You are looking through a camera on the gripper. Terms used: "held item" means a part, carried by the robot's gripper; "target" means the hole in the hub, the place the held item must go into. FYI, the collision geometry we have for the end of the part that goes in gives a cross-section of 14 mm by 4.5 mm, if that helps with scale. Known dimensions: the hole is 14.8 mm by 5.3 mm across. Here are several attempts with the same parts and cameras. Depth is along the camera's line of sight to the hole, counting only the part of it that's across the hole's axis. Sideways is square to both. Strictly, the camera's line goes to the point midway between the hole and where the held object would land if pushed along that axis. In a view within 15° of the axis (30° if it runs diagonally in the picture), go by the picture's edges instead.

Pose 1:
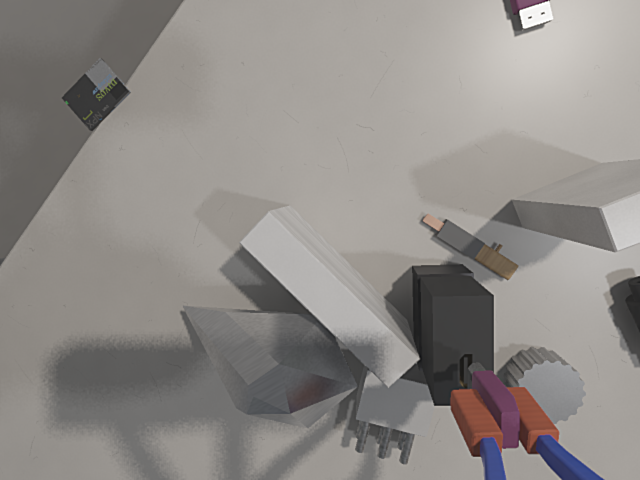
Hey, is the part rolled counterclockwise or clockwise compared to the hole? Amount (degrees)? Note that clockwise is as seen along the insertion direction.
0°
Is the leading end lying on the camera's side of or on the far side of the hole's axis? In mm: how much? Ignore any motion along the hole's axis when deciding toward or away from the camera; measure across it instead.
Camera's side, 1.6 mm
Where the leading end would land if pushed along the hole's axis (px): (466, 367)
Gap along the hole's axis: 11.7 mm

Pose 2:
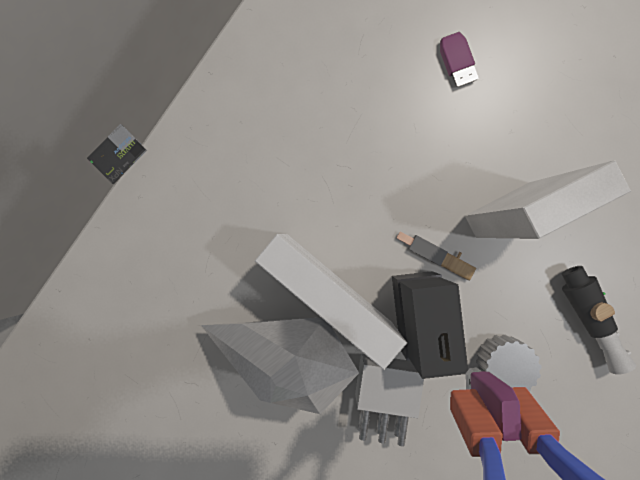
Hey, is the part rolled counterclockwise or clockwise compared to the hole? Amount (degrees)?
Clockwise, 4°
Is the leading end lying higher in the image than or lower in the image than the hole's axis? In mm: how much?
Higher, 0.3 mm
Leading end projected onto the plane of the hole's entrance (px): (434, 346)
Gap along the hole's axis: 58.0 mm

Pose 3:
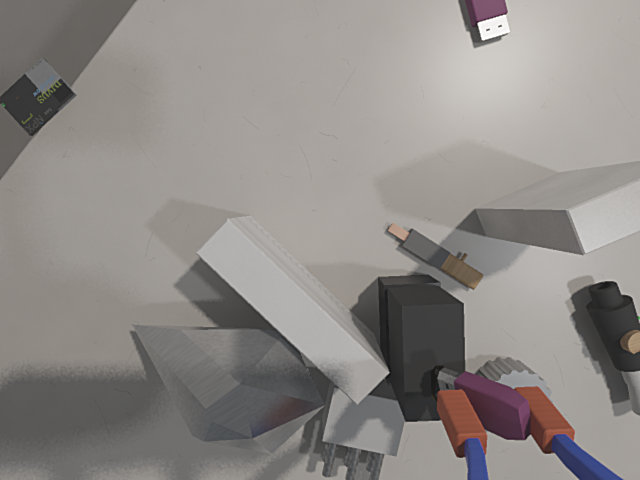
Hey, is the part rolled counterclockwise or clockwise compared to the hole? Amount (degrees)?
Counterclockwise, 15°
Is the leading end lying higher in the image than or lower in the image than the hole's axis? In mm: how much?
Higher, 1.9 mm
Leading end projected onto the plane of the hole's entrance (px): (438, 379)
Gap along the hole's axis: 7.0 mm

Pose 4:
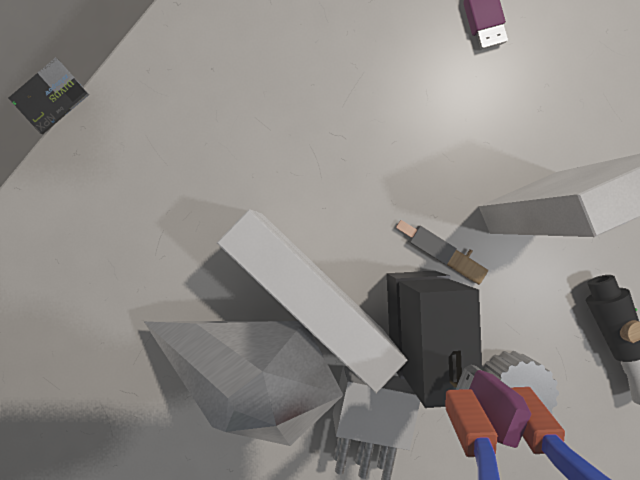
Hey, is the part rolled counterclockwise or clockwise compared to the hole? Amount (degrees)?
Clockwise, 24°
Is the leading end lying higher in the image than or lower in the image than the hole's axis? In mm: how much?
Lower, 1.7 mm
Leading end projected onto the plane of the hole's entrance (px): (455, 373)
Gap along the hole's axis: 8.9 mm

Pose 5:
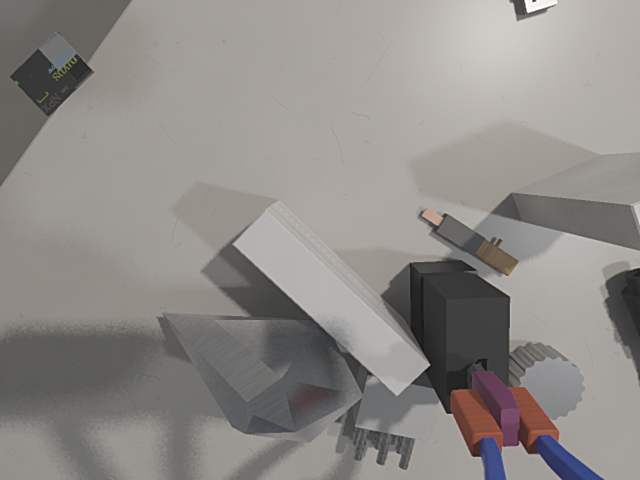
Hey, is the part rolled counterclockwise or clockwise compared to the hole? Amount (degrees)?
0°
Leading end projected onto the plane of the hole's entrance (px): (471, 378)
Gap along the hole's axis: 2.6 mm

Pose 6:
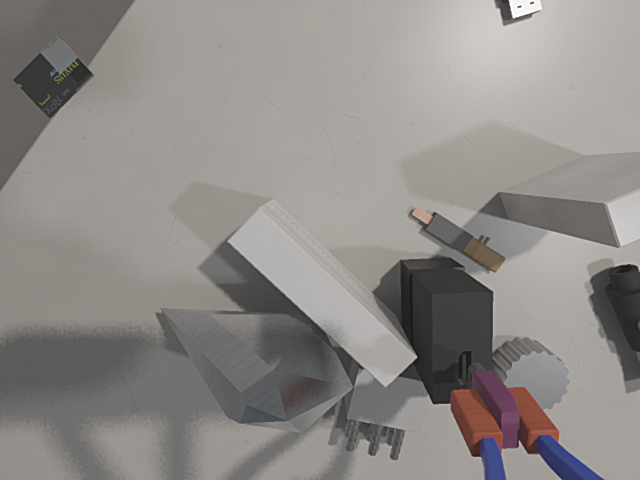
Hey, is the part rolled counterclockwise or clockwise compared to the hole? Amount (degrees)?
0°
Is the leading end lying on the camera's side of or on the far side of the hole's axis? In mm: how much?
0.0 mm
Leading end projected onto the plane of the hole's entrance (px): (464, 368)
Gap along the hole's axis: 9.7 mm

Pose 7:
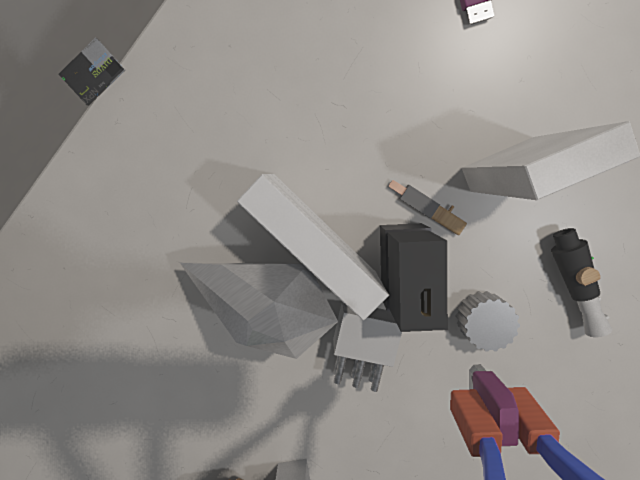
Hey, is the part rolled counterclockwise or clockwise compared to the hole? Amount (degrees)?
0°
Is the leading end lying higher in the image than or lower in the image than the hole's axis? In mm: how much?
Lower, 13.7 mm
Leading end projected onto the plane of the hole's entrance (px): (435, 328)
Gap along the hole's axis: 57.1 mm

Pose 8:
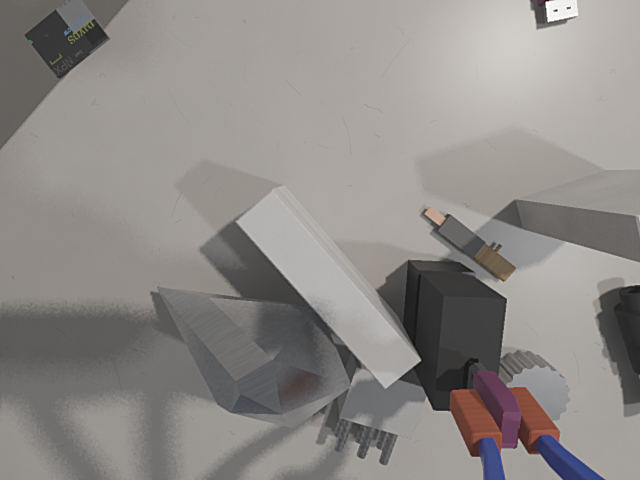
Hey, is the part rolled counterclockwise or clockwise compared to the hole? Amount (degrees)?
0°
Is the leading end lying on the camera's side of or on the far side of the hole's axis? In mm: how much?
Far side, 0.2 mm
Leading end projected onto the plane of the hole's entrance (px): (470, 376)
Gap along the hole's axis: 3.0 mm
